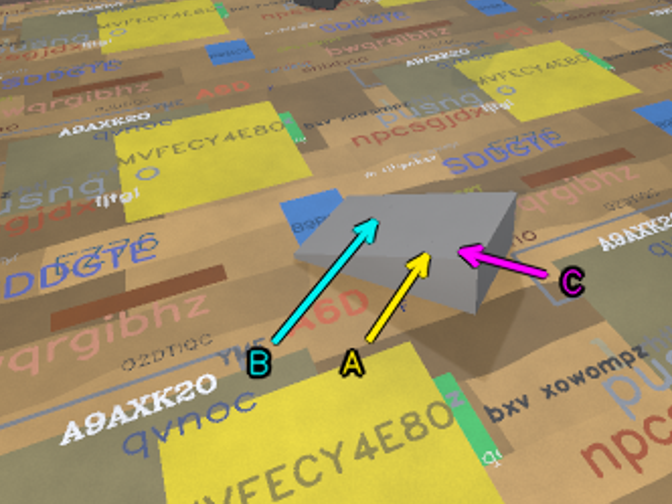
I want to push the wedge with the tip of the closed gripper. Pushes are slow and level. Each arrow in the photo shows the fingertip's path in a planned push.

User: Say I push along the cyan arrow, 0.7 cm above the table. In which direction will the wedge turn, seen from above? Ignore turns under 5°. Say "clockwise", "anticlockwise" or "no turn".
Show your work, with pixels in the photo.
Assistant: The push goes from [275, 341] to [373, 222].
In the photo, it goes mostly up.
The center of mass is at [428, 241].
The push's line passes left of the center of mass.
Pushing up, left of the center of mass, turns it clockwise.
Answer: clockwise
